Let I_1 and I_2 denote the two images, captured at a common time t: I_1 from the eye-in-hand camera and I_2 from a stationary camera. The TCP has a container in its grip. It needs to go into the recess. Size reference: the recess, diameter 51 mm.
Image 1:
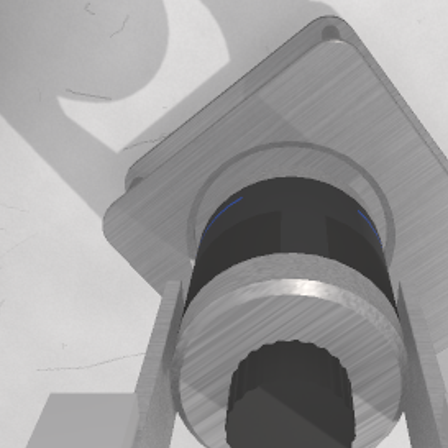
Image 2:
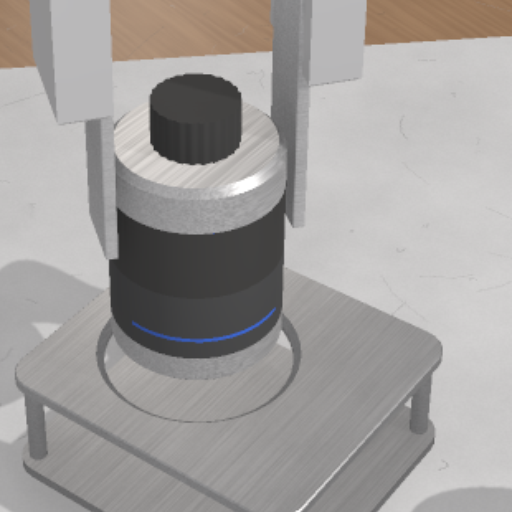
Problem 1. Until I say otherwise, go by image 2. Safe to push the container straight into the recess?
Yes. It's lined up and straight, so slide it straight in.
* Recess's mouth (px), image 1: [290, 241]
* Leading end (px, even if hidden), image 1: [290, 247]
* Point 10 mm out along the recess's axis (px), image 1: [290, 258]
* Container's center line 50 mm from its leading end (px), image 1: [290, 357]
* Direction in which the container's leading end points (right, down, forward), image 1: [0.00, -0.46, 0.89]
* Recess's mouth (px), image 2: [198, 349]
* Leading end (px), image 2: [196, 326]
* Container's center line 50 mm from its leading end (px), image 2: [195, 174]
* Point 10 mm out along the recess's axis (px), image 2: [198, 321]
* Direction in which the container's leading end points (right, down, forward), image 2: [0.02, 0.84, 0.53]
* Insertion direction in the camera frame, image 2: [0.02, 0.84, 0.53]
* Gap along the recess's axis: 7 mm
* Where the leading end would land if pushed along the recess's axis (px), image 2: [196, 345]
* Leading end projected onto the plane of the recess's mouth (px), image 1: [290, 236]
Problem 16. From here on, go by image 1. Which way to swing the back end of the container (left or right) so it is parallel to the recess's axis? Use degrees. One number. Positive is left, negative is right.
0
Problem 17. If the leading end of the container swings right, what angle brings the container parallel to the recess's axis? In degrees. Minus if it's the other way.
0
